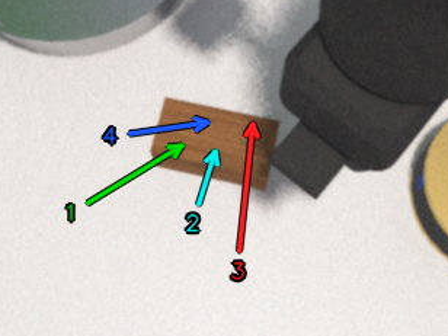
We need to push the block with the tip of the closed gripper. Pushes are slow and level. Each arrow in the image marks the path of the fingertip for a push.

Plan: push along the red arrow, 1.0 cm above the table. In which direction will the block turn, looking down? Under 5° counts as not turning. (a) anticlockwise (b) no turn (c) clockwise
a
